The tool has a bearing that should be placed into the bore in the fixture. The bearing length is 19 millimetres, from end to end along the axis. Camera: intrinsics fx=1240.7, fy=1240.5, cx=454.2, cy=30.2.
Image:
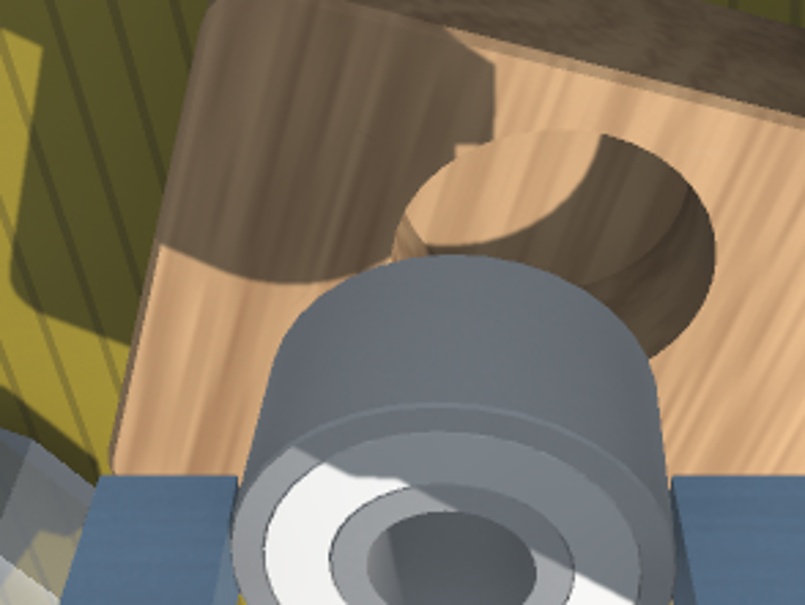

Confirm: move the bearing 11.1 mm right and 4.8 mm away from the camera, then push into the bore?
No. Swing the bearing's tail end 3.2° right, pivoting on its leading end. Then make that move, and push it straight in.
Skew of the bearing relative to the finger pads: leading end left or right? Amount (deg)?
3.2° right
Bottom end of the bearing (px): (462, 409)
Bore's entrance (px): (553, 266)
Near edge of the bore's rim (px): (548, 129)
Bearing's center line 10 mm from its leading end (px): (456, 488)
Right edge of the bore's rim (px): (716, 257)
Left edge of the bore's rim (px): (392, 274)
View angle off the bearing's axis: 45.2°
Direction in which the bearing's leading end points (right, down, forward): [0.06, -0.47, 0.88]
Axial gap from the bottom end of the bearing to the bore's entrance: 27.8 mm
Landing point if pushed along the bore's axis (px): (461, 239)
